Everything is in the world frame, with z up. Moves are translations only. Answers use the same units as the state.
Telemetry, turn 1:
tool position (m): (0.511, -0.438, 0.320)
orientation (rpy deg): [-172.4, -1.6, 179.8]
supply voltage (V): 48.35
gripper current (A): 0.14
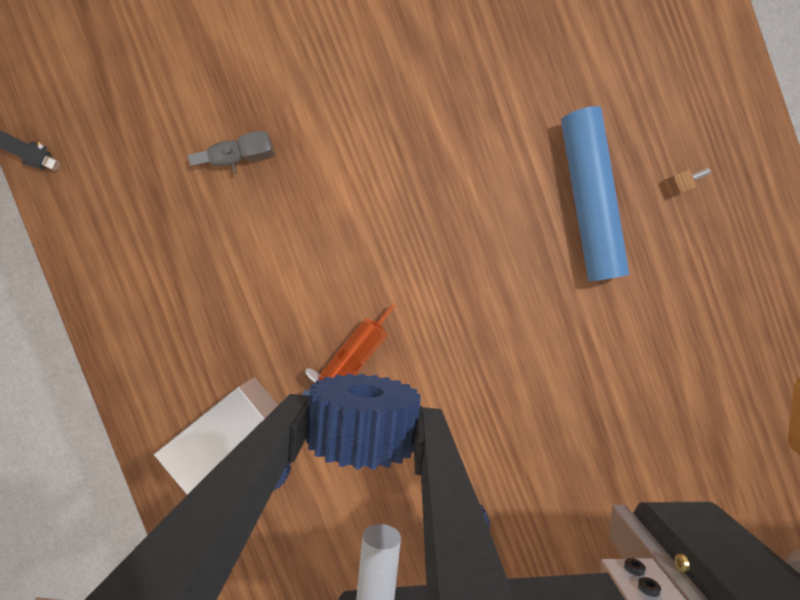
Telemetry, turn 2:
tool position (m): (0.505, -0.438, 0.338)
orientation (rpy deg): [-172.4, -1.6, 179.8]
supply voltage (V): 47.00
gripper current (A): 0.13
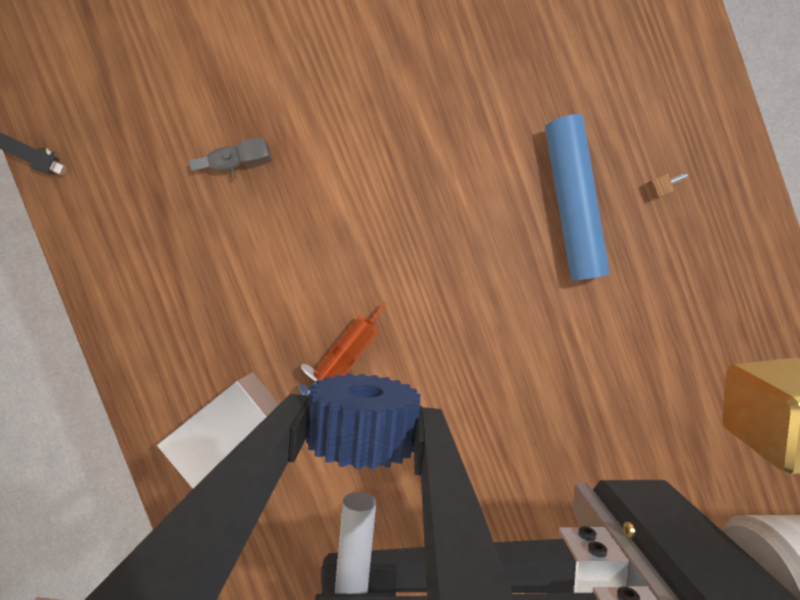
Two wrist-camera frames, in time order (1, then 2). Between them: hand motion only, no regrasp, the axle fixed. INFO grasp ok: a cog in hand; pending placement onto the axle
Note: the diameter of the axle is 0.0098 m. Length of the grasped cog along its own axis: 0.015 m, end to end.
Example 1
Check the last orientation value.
[-172.4, -1.6, 179.8]
